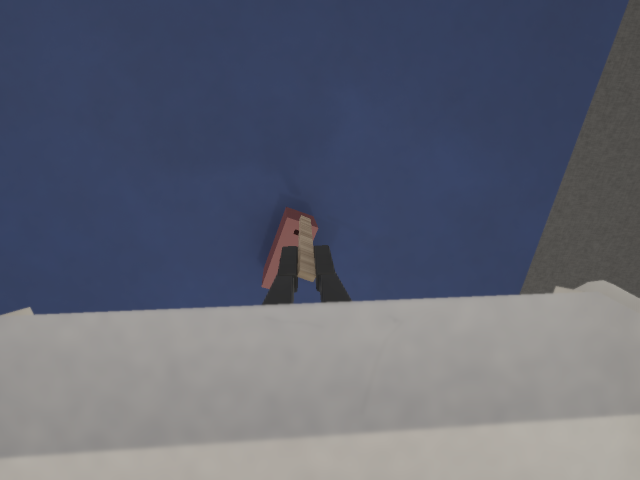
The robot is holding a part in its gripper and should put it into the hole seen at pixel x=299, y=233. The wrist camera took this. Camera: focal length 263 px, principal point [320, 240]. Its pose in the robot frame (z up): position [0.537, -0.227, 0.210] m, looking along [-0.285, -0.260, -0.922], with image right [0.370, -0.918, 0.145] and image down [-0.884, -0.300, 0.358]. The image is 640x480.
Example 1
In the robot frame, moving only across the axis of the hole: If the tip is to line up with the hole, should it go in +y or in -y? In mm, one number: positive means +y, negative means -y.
-0.3
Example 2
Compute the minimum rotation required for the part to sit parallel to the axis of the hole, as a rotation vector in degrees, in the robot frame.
[4, 2, 0]
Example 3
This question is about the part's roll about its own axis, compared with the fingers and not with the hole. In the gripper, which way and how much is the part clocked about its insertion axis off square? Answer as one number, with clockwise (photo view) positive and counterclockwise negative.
24°
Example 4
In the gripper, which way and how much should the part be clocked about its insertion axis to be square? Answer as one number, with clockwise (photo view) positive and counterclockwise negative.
-24°
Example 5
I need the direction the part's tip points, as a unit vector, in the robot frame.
[0.04, -0.07, -1.00]
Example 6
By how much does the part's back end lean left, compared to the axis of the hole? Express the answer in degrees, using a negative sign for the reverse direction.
5
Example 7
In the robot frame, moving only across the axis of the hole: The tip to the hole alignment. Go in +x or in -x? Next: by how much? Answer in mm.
-x, 11.8 mm
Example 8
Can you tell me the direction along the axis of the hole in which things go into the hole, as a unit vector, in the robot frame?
[0.00, 0.00, -1.00]
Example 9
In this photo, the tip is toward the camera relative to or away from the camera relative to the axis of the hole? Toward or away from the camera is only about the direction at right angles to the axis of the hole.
Toward
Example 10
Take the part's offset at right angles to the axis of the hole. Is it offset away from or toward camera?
Toward
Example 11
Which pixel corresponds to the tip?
[305, 219]
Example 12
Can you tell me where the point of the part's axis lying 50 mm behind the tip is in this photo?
[305, 247]
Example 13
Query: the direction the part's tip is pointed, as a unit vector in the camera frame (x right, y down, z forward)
[-0.06, -0.37, 0.93]
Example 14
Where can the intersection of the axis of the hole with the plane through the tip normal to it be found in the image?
[299, 234]
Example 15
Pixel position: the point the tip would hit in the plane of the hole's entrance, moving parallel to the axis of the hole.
[304, 218]
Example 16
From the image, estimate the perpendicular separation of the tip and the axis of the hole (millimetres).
11.8 mm
